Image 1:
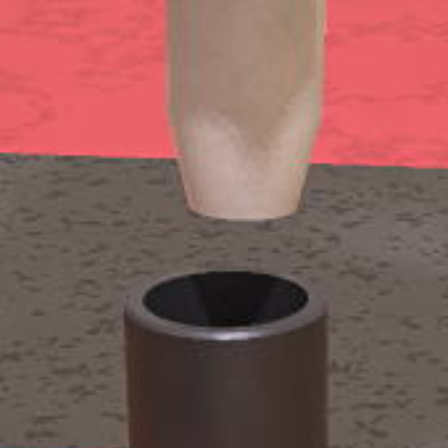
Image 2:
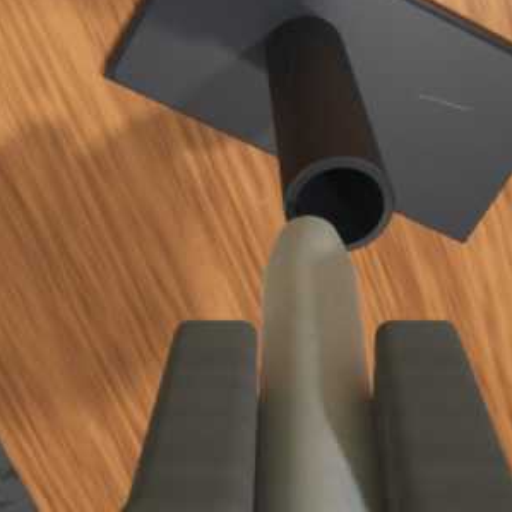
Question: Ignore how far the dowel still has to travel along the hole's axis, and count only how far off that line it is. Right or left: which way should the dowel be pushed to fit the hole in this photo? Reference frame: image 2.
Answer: It should be pushed to the right.

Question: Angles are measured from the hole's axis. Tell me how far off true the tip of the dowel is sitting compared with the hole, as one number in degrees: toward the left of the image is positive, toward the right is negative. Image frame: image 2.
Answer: -4°

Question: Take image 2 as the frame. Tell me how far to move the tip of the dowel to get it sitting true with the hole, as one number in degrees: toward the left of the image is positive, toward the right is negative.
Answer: 4°

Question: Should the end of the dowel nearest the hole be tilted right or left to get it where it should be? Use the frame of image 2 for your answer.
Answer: left
